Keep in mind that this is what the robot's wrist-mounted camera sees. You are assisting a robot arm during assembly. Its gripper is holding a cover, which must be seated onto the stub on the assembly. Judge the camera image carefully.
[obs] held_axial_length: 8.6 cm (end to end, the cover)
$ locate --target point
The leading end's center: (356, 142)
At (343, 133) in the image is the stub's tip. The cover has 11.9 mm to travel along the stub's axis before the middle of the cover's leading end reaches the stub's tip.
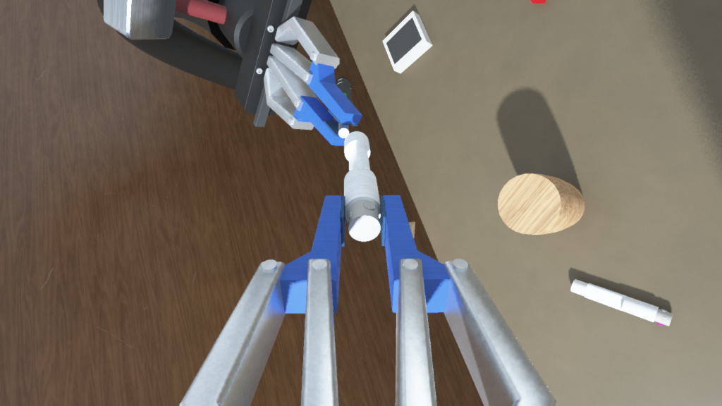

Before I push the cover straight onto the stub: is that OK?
Not yet. Shift the cover 7.4 mm left and 1.8 mm towards the camera. Then push it straight on.
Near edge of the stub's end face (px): (343, 128)
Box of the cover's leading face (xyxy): [344, 131, 368, 153]
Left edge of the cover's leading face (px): (344, 143)
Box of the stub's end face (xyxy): [338, 128, 348, 137]
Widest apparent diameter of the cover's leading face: 24 px
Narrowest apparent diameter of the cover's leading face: 23 px
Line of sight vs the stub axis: 21°
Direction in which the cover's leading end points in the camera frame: [-0.05, -0.53, 0.84]
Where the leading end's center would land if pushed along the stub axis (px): (355, 135)
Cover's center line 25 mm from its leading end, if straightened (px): (358, 161)
